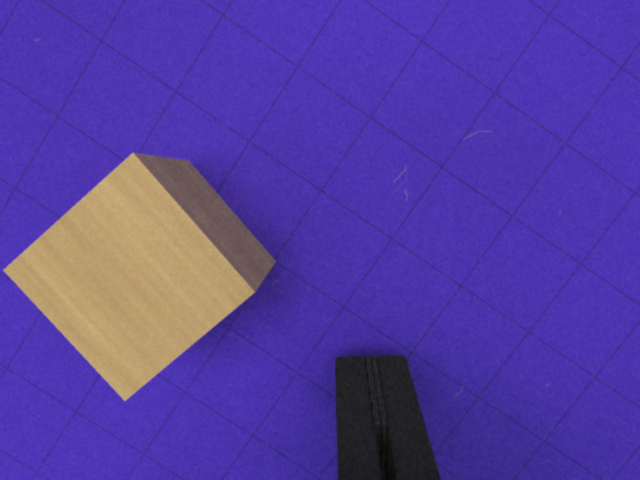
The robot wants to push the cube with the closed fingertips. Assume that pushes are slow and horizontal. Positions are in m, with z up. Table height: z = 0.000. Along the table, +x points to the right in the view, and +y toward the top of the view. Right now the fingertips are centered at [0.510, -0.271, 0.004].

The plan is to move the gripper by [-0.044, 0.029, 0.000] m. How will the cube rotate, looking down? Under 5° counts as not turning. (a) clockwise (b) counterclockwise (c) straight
c

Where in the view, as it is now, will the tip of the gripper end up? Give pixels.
[216, 286]
